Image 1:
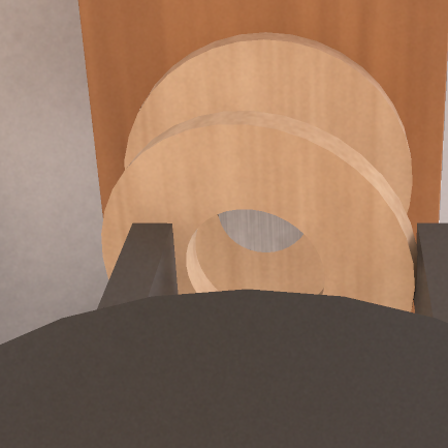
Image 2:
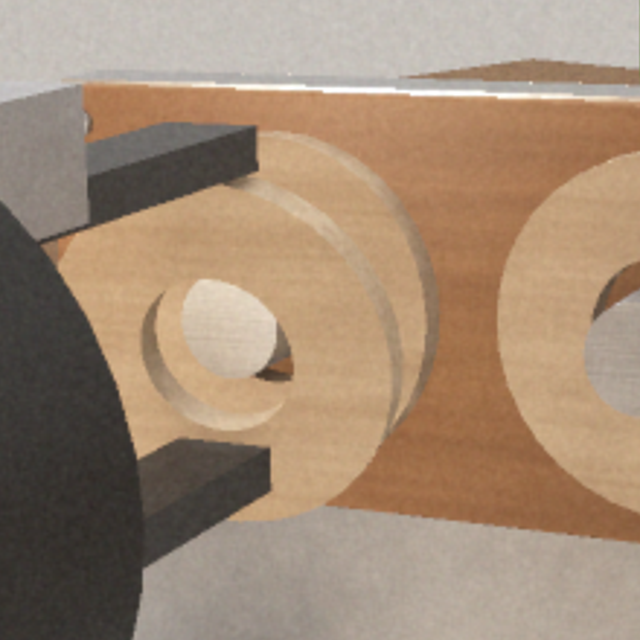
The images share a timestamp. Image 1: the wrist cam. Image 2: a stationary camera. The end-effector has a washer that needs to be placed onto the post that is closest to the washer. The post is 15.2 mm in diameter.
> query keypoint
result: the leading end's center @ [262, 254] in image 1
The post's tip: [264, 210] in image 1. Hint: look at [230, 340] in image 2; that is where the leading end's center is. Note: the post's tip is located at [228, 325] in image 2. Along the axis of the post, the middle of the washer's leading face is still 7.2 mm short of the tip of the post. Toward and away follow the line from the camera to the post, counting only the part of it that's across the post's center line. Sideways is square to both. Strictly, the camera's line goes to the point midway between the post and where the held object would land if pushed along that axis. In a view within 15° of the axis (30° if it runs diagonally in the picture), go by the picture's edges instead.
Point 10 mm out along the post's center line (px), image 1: [260, 237]
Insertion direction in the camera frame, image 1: [0.00, -0.47, 0.88]
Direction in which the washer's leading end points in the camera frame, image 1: [0.19, -0.55, 0.81]
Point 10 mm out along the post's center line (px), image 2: [191, 342]
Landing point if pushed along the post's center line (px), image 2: [256, 328]
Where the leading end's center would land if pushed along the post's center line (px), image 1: [265, 235]

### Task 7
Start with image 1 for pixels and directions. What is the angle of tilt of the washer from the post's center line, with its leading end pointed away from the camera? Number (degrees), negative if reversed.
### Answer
-7.8

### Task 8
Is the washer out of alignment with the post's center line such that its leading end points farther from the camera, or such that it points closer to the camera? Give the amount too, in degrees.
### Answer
7.8° closer

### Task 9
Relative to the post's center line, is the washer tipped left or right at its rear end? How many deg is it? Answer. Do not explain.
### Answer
9.7° left

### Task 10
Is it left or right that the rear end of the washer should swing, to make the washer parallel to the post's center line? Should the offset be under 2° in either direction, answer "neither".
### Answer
Right

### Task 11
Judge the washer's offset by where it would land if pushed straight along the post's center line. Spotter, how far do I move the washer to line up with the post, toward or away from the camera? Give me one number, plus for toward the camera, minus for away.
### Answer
+4.4 mm
